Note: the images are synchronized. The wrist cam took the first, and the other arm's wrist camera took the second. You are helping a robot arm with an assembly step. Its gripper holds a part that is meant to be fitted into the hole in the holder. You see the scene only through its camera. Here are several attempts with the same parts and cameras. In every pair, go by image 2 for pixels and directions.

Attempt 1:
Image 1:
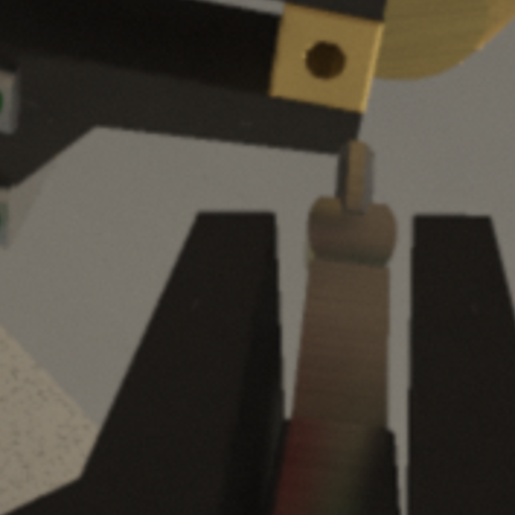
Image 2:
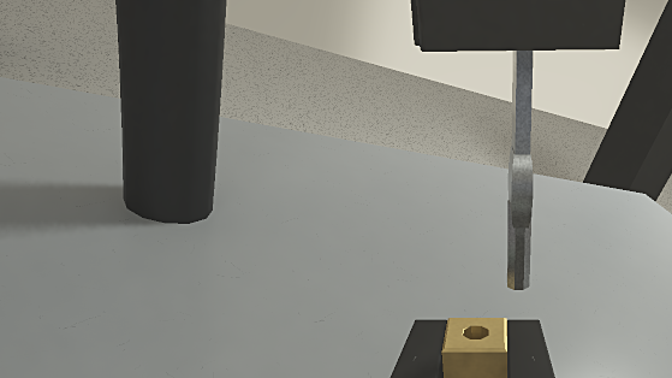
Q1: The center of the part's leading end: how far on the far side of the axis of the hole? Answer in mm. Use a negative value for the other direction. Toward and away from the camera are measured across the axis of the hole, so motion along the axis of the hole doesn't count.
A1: 5
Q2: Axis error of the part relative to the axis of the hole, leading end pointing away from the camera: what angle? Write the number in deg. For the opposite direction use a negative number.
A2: -0.6
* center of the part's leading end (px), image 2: [518, 285]
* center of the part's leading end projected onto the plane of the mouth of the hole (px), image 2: [517, 317]

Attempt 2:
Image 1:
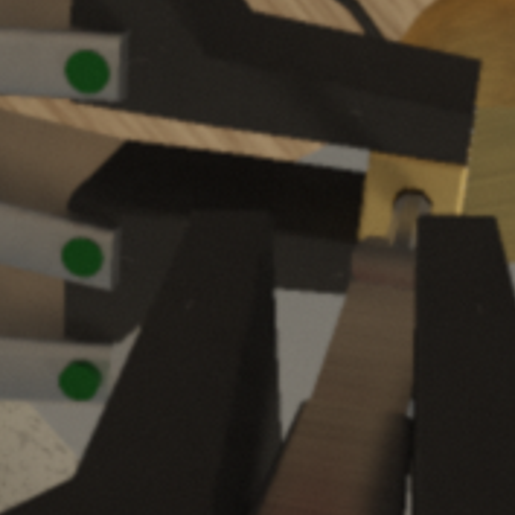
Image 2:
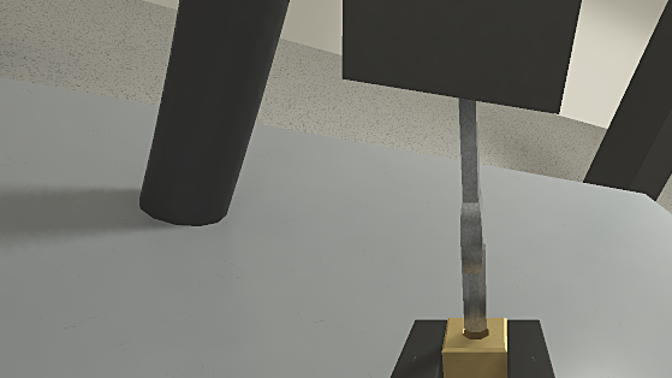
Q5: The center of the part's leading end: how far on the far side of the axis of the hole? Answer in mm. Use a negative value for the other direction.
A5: 0
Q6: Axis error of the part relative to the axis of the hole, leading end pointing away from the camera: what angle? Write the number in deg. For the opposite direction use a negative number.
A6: 0.0
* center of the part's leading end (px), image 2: [475, 326]
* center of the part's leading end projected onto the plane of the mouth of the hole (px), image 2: [475, 331]

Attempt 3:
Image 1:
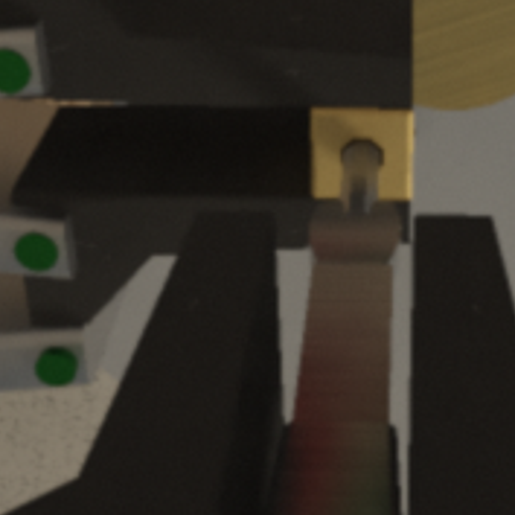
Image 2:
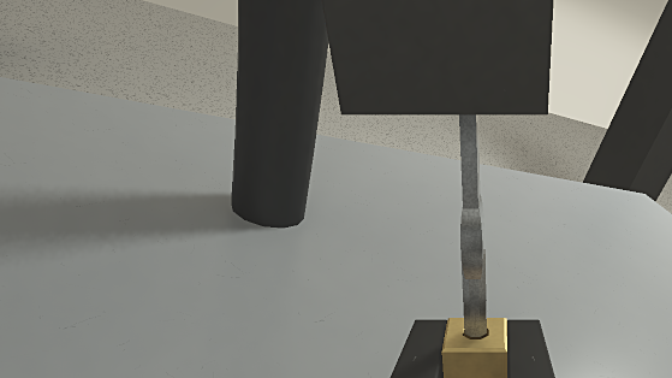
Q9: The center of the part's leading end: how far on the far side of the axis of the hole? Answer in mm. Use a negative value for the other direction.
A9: 0
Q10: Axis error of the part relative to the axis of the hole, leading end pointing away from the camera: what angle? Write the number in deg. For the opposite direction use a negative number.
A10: 0.0
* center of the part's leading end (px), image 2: [475, 331]
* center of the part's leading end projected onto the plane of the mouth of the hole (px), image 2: [475, 332]
